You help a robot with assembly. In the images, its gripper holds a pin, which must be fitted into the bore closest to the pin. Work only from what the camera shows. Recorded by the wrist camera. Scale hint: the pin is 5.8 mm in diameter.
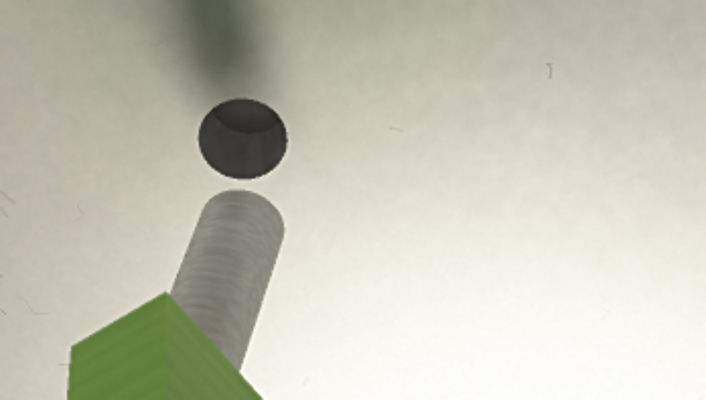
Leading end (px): [242, 226]
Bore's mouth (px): [242, 139]
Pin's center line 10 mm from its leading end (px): [209, 317]
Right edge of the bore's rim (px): [287, 145]
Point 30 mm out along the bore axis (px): [204, 395]
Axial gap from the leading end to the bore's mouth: 0.7 cm
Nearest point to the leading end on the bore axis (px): [235, 187]
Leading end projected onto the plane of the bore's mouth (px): [249, 177]
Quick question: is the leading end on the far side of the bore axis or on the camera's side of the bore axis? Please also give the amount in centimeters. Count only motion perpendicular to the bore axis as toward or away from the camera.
0.3 cm to the far side
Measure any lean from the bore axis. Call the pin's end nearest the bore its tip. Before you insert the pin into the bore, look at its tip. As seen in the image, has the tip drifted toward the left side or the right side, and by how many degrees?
The right side, 7 degrees
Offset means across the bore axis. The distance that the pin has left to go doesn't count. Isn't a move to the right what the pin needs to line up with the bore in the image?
No
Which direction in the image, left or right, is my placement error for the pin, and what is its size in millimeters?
Right, 1 mm
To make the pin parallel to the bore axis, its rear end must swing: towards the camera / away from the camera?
Towards
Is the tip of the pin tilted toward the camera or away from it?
toward
